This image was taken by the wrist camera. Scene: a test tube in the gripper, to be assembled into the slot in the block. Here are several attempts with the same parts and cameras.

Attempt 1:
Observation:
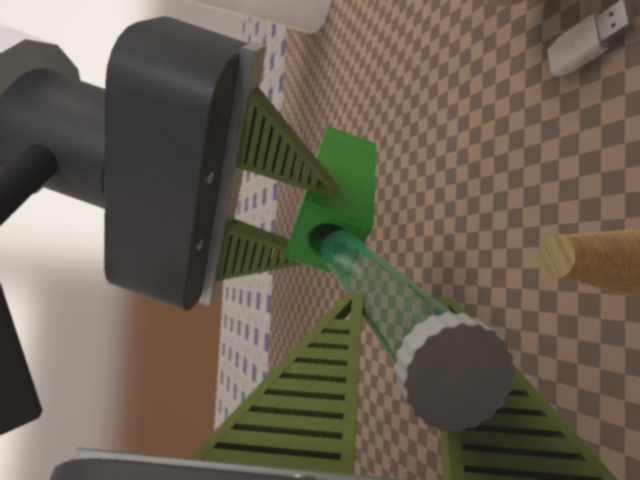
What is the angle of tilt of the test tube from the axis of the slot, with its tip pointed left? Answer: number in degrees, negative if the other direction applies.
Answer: 12

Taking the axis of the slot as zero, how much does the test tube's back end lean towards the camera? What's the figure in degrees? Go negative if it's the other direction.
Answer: 25

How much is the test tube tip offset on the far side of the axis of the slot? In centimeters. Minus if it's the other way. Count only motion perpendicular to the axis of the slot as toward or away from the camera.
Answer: -0.1

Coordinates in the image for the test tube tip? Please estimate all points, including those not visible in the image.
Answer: (340, 249)

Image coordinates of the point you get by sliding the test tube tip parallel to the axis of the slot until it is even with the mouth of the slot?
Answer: (341, 242)

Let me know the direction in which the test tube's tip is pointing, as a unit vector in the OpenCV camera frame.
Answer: [-0.14, -0.18, 0.97]

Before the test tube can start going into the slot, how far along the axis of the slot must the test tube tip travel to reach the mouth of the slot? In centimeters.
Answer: 0.6 cm

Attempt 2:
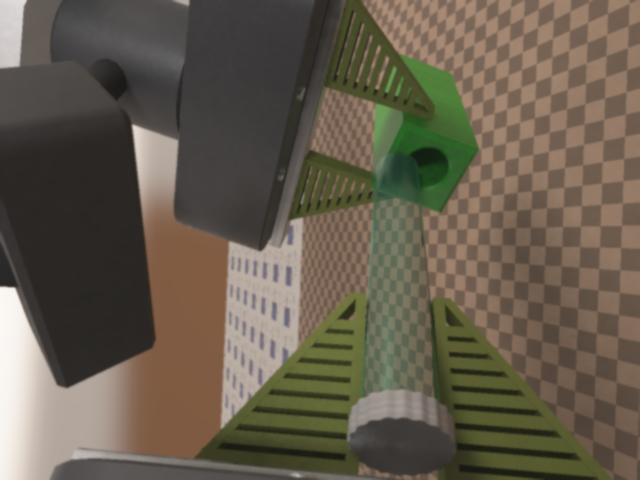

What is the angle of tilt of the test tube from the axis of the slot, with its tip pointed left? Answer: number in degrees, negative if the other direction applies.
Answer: -1

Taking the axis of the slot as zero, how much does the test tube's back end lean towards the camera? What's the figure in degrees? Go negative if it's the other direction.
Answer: 0

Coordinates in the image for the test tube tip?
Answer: (396, 170)

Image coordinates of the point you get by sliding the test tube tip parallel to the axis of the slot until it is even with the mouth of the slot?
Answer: (396, 169)

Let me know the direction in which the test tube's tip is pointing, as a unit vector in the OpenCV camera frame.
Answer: [0.13, -0.59, 0.80]

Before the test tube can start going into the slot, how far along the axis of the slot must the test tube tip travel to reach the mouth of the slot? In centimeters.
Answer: 0.1 cm

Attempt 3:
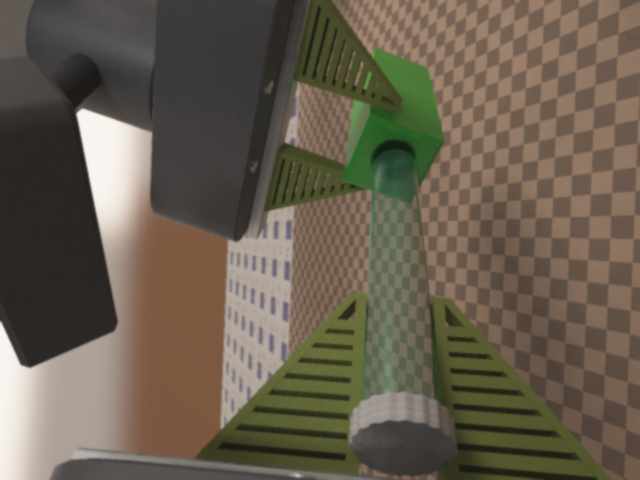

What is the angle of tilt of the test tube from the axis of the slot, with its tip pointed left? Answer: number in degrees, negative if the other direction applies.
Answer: 0

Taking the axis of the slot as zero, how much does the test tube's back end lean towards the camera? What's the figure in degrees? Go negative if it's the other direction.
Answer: 0

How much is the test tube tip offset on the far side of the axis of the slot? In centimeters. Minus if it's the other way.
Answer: 0.0

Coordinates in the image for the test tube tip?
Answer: (394, 167)

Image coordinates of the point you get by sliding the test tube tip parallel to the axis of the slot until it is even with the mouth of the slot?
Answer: (394, 161)

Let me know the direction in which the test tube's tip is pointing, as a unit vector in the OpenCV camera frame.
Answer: [0.11, -0.60, 0.79]

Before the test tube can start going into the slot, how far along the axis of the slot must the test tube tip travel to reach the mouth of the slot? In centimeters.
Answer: 0.5 cm

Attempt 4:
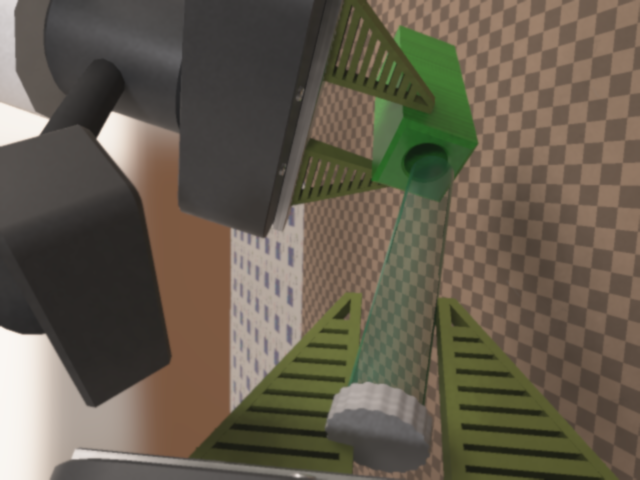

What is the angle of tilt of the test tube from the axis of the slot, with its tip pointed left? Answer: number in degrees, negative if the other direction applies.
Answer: -8

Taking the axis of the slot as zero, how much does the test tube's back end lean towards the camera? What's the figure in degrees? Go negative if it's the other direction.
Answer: 11

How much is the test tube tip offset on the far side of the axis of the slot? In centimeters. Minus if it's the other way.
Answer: 0.2

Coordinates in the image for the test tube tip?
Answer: (432, 174)

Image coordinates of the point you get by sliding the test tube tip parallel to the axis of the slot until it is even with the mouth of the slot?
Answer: (431, 166)

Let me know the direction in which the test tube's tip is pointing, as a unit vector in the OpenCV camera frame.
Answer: [0.28, -0.56, 0.78]

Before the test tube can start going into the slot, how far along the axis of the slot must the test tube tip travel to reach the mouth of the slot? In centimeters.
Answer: 0.5 cm
